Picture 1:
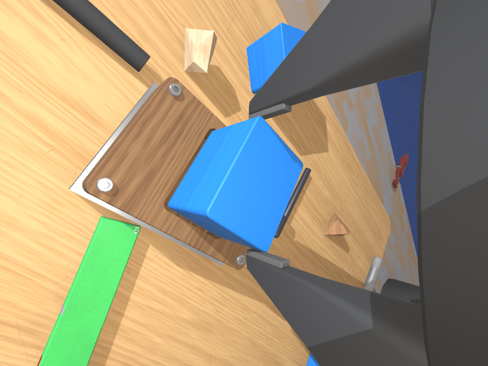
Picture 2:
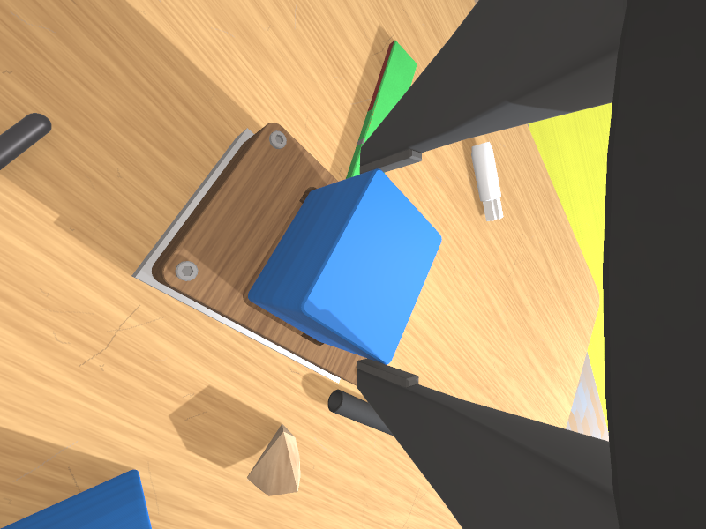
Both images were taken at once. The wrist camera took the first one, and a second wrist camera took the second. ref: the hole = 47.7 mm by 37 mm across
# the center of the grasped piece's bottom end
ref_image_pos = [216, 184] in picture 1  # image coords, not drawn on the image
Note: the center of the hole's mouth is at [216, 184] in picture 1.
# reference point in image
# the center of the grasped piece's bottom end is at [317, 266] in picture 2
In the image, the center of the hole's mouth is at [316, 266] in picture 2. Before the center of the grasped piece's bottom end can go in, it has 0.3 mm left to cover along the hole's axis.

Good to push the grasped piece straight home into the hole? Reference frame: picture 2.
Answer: Yes. It's lined up and straight, so slide it straight in.
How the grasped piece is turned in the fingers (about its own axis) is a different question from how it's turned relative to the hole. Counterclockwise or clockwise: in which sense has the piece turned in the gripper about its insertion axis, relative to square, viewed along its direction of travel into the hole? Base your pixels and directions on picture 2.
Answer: Clockwise
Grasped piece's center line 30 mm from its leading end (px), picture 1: [254, 184]
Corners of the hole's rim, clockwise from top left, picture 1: [211, 125], [257, 167], [220, 241], [160, 207]
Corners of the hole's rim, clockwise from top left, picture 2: [310, 182], [375, 242], [323, 348], [238, 299]
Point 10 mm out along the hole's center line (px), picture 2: [332, 267]
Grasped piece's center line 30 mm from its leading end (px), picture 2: [371, 267]
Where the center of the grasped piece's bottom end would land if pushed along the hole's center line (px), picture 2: [316, 266]
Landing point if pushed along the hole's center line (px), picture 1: [216, 184]
